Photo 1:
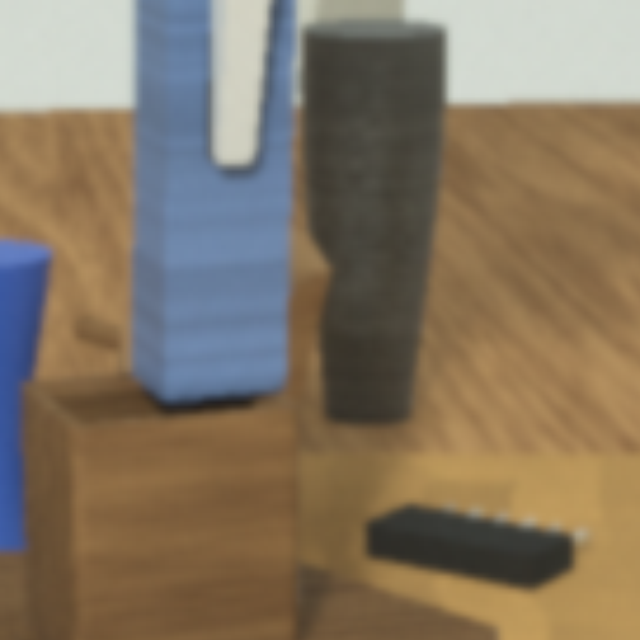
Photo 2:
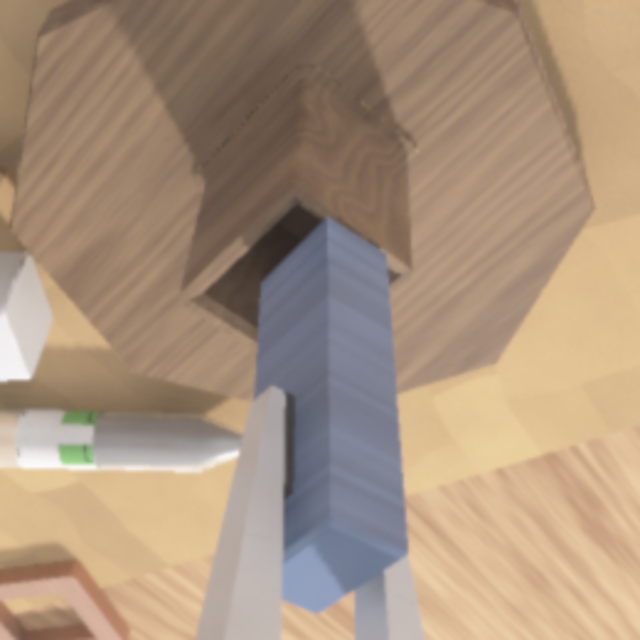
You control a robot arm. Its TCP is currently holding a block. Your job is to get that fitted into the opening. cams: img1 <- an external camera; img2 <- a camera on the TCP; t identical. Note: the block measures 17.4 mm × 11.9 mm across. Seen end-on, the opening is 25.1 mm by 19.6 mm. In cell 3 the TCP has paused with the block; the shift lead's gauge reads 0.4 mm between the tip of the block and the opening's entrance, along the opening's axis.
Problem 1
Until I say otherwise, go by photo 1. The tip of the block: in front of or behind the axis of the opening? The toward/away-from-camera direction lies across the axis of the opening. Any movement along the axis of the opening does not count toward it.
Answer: behind
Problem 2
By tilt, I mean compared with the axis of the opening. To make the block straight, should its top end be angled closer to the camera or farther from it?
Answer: It should be angled farther from the camera.
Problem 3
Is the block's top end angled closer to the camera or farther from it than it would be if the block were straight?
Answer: It's angled closer to the camera.
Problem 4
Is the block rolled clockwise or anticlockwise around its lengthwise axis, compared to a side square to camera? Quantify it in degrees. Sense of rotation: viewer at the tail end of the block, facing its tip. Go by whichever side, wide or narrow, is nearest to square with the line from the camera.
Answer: 22° anticlockwise
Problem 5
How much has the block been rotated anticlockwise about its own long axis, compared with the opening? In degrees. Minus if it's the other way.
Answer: 2
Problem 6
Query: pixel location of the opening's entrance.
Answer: (157, 394)
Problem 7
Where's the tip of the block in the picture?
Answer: (208, 387)
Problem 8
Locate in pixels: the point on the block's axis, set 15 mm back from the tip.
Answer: (210, 278)
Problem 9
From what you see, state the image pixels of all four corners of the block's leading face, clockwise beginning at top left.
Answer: (139, 381), (248, 371), (277, 392), (166, 403)
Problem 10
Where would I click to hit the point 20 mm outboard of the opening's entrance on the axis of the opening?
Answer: (156, 245)
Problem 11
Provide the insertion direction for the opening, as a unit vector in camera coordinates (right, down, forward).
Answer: [0.00, 0.94, 0.35]
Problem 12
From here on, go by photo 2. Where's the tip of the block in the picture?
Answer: (323, 265)
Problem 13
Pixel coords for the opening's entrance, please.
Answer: (293, 287)
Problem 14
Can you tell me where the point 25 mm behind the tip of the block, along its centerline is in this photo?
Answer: (323, 380)
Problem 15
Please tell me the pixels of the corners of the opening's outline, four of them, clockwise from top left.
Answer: (201, 298), (296, 208), (389, 275), (291, 356)
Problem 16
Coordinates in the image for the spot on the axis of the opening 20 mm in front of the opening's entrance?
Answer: (285, 372)
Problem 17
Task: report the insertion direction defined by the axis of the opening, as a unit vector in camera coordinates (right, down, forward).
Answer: [0.04, -0.67, 0.74]
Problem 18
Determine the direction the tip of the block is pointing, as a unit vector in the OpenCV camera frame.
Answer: [0.00, -0.69, 0.72]
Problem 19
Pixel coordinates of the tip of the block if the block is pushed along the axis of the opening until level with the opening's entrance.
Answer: (323, 264)
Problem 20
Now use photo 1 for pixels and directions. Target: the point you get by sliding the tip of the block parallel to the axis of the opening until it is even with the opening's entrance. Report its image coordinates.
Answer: (208, 390)
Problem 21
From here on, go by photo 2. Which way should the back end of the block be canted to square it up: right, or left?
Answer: It should be canted left.
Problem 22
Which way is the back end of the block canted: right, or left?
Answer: It's canted right.
